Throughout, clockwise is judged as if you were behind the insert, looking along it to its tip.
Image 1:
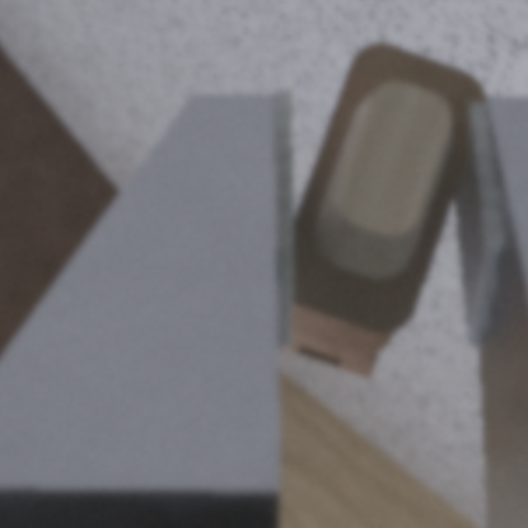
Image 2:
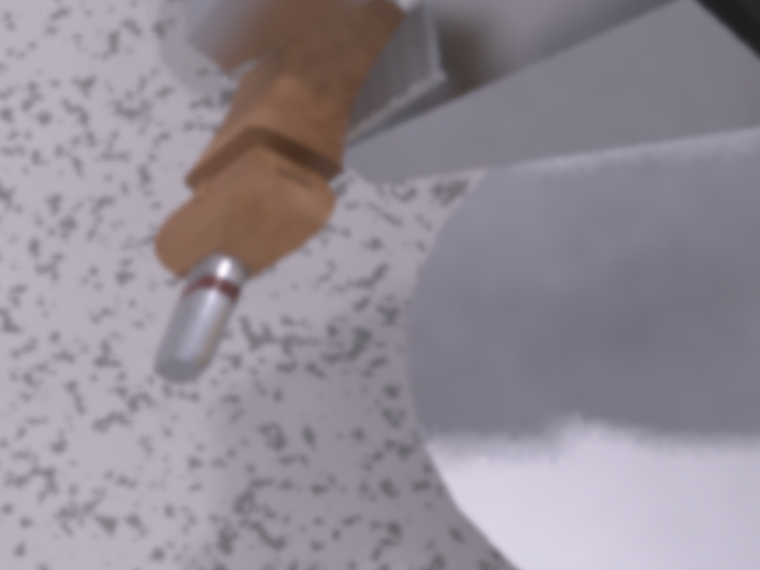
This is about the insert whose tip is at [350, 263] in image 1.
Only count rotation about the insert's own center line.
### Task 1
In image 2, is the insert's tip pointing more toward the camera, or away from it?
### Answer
toward
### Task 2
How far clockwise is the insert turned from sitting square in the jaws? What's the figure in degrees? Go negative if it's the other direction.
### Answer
+20
